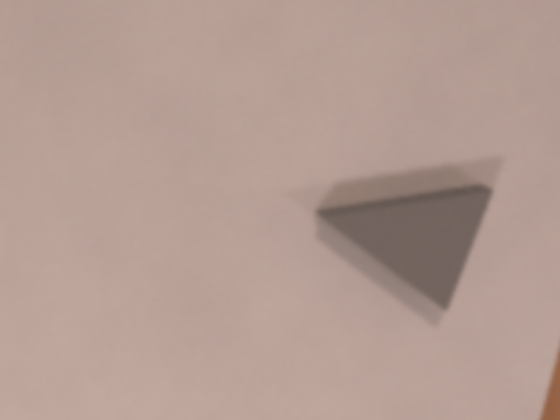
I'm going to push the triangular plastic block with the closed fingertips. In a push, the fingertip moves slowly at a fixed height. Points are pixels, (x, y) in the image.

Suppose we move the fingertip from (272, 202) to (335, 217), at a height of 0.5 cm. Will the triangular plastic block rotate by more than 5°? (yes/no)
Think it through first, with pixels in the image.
In the image, it goes mostly right.
The center of mass is at (415, 237).
The push's line passes through the center of mass.
Pushing right, through the center of mass, slides it with almost no turn.
Answer: no
